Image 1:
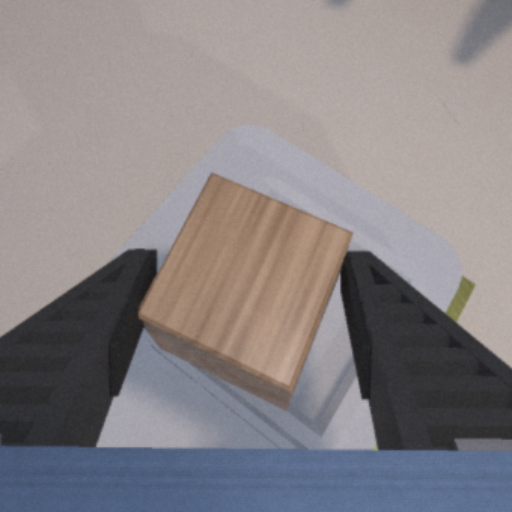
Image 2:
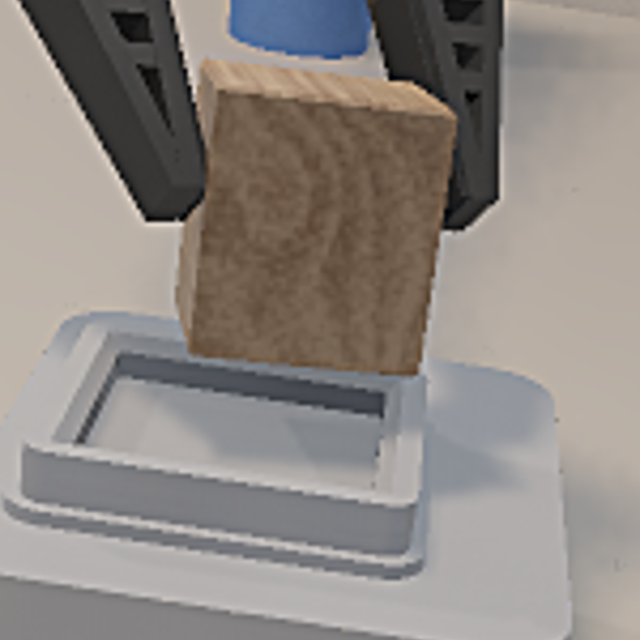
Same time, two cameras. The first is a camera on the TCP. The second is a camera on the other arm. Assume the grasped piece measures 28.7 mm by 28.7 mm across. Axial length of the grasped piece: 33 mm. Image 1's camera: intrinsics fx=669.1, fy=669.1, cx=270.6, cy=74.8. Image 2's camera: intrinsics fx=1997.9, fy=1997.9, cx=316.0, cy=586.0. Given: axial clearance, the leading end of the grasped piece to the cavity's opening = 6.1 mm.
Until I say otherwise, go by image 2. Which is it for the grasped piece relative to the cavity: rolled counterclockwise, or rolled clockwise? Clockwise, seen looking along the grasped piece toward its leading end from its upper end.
counterclockwise
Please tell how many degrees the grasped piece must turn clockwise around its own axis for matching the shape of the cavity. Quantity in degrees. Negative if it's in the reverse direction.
11
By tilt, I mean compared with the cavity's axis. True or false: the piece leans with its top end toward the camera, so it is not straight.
False
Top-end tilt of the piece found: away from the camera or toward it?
The top end is tilted 7° away from the camera.
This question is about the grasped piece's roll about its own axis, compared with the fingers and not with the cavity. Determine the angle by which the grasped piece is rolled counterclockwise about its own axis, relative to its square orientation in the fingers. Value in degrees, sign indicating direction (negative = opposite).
-24
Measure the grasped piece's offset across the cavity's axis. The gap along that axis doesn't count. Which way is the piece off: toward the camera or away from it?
Away from the camera, 10 mm.
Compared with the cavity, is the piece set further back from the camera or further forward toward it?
Further back
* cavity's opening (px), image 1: (293,298)
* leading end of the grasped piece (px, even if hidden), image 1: (251,313)
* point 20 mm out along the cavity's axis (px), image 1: (301,265)
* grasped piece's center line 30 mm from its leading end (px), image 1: (248,275)
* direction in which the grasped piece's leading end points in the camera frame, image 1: [0.00, 0.52, 0.85]
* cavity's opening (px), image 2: (239,406)
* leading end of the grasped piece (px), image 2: (291,340)
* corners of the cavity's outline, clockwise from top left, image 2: (121,337), (389,378), (375,484), (70,437)
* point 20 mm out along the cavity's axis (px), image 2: (258,254)
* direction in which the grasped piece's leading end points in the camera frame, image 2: [-0.13, 0.93, 0.34]
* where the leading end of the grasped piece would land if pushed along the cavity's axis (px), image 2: (285,384)
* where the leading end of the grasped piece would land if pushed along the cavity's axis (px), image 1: (250,322)
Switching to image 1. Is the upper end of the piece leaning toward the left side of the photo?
Yes
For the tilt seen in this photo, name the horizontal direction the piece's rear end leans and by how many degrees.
Left, 2°
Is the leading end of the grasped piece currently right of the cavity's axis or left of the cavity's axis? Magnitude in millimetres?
left, 9 mm
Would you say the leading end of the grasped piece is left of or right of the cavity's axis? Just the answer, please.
left
